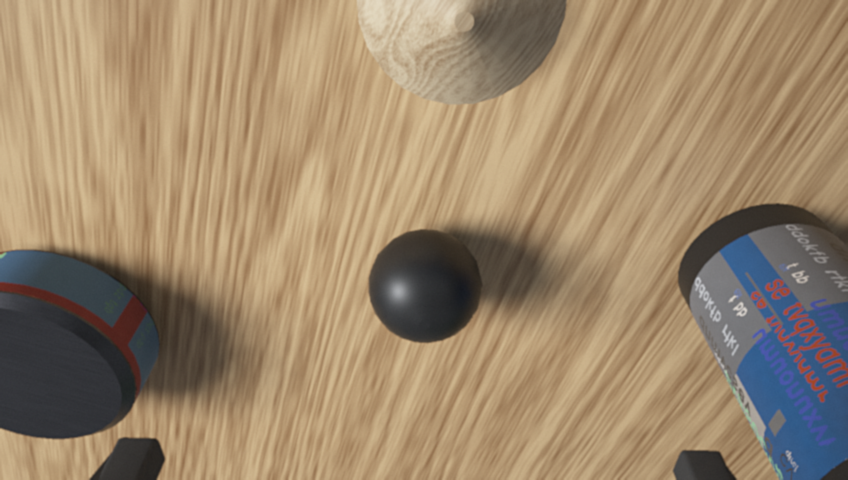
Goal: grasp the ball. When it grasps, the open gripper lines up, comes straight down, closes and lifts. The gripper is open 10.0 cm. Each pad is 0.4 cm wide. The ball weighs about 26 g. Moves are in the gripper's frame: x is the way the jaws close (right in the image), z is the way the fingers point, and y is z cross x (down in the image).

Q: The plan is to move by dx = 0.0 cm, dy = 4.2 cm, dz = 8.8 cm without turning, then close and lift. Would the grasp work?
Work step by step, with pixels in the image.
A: Open fingertips: (281, 309) and (562, 316)
Their height above the table: 4.0 cm
Way in: clear.
The fingers overlap it by 0.3 cm from their tips.
They meet a corner or a slope.
That's too steep for friction to hold.
Answer: No.
